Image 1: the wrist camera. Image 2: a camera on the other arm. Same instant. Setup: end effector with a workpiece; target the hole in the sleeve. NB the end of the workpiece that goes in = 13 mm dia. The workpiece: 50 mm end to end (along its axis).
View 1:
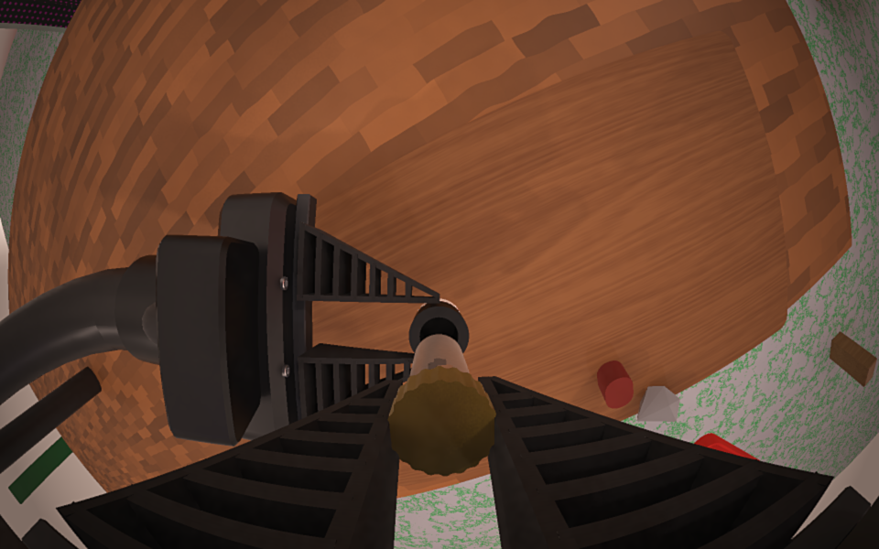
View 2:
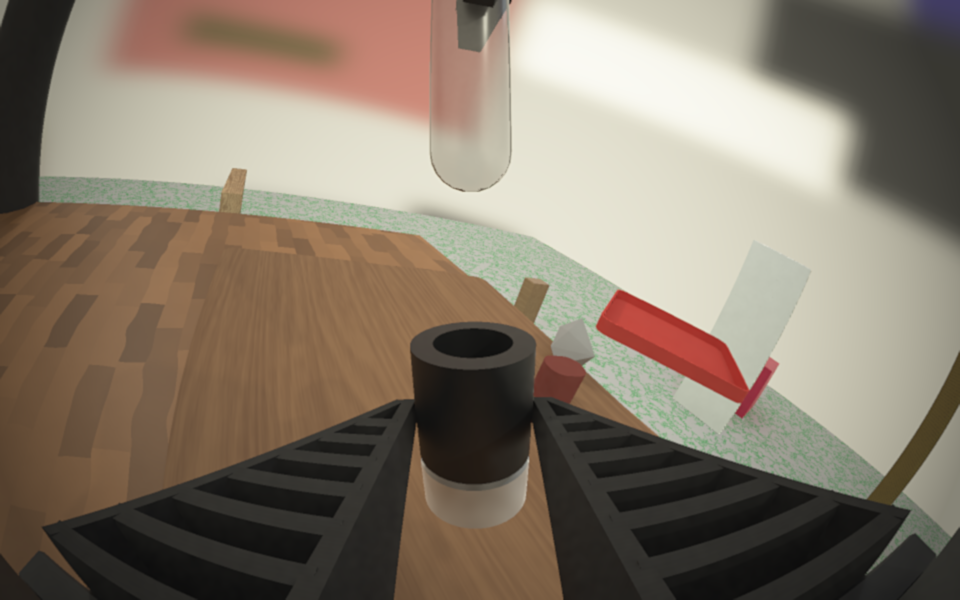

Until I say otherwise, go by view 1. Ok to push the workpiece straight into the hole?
Yes. It's lined up and straight, so push it straight in.
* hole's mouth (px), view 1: (438, 336)
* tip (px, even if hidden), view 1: (438, 352)
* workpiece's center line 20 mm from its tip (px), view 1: (439, 373)
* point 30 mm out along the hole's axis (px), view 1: (439, 356)
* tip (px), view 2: (471, 191)
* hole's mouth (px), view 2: (472, 341)
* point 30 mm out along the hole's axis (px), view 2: (470, 162)
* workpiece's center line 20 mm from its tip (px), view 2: (470, 72)
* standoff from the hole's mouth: 25.3 mm
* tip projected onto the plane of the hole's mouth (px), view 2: (472, 342)
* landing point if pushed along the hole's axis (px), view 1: (437, 336)
